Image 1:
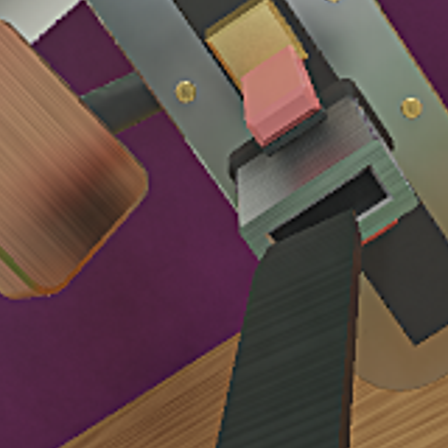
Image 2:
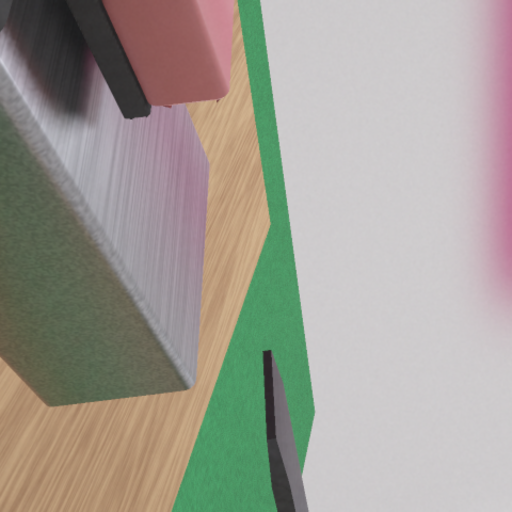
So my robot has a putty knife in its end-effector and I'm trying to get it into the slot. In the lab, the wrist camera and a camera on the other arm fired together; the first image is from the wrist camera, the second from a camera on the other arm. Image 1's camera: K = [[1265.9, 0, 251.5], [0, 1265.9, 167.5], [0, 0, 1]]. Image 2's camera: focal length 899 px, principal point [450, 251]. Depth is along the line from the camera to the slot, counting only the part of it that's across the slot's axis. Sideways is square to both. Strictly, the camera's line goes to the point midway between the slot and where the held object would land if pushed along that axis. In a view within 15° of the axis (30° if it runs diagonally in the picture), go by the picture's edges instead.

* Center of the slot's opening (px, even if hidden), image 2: [133, 271]
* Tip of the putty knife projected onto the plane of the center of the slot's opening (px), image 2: [209, 269]
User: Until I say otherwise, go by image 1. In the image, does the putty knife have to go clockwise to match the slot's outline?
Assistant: No.
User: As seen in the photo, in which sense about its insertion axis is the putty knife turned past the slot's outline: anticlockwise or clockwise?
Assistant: clockwise
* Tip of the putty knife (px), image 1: [311, 230]
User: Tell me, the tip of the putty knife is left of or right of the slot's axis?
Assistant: Left
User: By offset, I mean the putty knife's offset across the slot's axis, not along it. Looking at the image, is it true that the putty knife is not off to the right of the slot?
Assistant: Yes
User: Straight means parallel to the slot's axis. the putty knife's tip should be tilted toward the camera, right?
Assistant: no
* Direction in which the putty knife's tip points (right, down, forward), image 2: [-0.01, -0.75, -0.67]
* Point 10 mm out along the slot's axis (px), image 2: [165, 324]
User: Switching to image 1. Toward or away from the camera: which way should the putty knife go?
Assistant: Away from the camera
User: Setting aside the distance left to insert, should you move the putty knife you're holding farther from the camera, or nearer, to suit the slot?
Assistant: Farther
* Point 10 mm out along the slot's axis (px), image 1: [334, 234]
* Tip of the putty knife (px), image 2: [269, 392]
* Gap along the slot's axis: 26.5 mm
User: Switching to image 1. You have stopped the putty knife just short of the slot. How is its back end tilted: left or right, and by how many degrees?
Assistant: Left, 10°
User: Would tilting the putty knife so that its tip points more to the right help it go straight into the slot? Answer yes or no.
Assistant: no
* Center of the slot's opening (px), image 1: [328, 216]
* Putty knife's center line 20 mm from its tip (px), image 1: [301, 300]
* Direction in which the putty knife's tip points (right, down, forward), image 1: [0.11, -0.41, 0.90]
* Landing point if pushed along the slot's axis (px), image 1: [299, 183]
